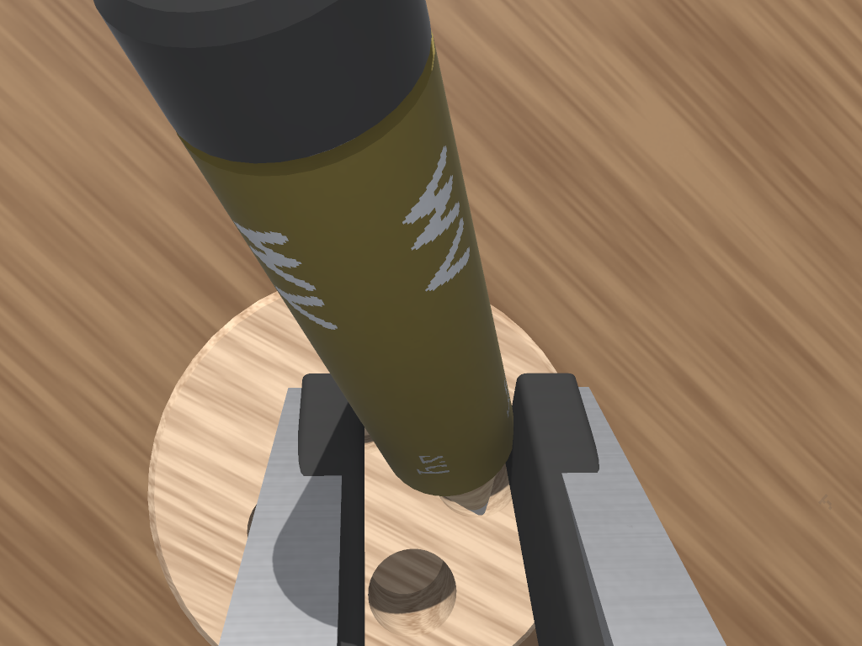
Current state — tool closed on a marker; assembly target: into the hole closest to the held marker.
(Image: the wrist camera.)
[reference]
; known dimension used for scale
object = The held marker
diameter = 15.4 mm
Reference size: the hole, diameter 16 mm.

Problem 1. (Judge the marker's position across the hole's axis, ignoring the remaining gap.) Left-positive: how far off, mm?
3.6 mm
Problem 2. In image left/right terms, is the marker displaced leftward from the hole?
Yes
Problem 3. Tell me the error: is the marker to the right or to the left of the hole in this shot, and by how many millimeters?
To the left, 3.6 millimeters
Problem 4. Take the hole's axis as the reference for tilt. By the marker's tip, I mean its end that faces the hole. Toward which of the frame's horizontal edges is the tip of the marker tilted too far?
Toward the bottom edge
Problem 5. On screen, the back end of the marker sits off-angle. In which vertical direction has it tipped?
Up
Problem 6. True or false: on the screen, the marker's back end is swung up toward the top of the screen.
True
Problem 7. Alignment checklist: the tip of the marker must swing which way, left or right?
left
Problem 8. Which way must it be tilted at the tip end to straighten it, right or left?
left
